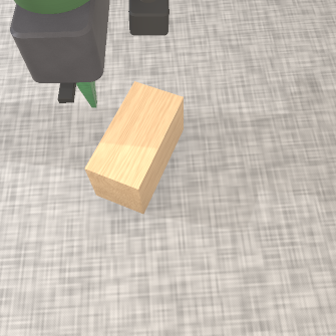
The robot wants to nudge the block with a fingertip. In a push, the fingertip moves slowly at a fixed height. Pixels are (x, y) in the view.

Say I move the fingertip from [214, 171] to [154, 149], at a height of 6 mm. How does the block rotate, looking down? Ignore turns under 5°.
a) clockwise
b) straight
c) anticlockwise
c
